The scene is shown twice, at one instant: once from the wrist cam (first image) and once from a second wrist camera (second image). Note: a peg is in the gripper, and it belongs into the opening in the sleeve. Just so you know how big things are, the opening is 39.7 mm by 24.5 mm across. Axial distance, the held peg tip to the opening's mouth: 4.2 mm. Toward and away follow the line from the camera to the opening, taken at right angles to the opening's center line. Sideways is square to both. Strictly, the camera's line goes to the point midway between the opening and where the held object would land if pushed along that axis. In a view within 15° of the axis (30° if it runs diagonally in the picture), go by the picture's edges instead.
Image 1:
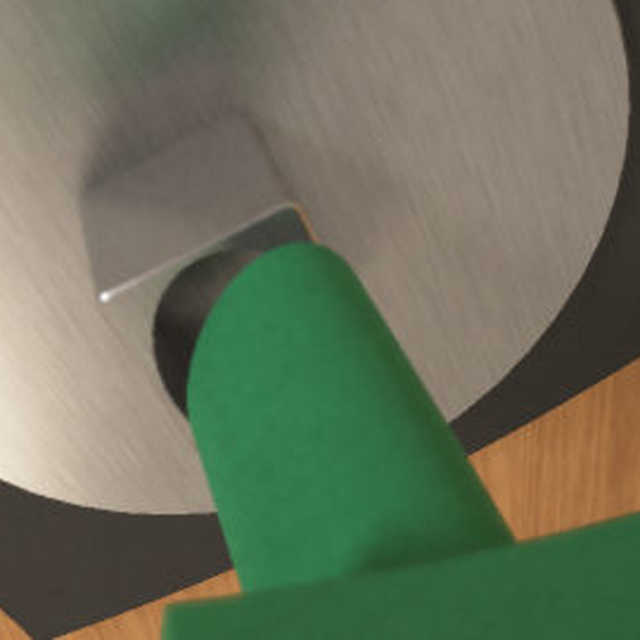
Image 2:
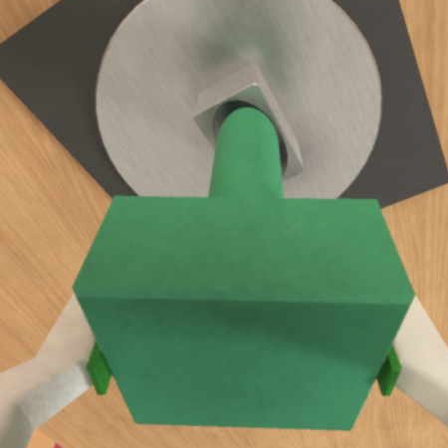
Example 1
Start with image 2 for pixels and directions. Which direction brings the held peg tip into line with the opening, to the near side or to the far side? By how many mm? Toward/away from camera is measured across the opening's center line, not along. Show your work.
Image 2: tip at (247, 154), opening at (251, 145)
Image 1: tip at (279, 373), opening at (258, 362)
Let g be the gap along the axis, d the offset away from image 2's camera, and s the offset to the right in image 2
s ≈ -1.5 mm
In image 2 it looks 3.3 mm out along the axis: 0.48 g + 0.88 d + 0.01 s = 3.3
In image 1 it looks 2.3 mm out along the axis: 0.7 g - 0.67 d - 0.25 s = 2.3
Solving: g = 4.2 mm, d = 1.5 mm
So: near side, 1.5 mm

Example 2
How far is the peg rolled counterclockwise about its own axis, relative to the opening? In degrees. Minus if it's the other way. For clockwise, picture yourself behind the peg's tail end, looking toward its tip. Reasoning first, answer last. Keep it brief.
Across its tip, its midline runs from (215, 154) to (278, 155)
Matched to the opening, that would run from (220, 166) to (275, 142)
So it's rolled about 29° clockwise
So: -29

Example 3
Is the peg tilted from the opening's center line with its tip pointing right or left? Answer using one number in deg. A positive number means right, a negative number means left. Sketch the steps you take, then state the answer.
Tip at (247, 154)
50 mm back along its center line: (244, 259)
If it were straight, that would be at (247, 251)
The difference has a component of 3.4 px left
At about 3.79 px/mm, that's 3.4 / 3.79 = 0.9 mm
Its tail end leans asin(0.9 / 50) = 1° that way, so its tip points right
So: 1

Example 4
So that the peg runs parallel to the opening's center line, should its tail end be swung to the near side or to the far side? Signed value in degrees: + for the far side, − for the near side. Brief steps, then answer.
If it were straight, the peg would be seen about 30° from end-on
It's seen about 34° from end-on
Its tail end leans 34 - 30 = 4° to the far side, so its tip points to the near side
So: -4
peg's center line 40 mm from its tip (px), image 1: (384, 612)
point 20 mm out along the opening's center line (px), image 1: (298, 472)
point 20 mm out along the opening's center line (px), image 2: (251, 174)
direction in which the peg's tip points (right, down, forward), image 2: [0.03, -0.61, 0.79]
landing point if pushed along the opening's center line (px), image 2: (247, 149)
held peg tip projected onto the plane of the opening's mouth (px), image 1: (271, 352)

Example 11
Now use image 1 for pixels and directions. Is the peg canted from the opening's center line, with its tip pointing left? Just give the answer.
yes

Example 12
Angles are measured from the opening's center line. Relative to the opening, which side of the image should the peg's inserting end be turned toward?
Right
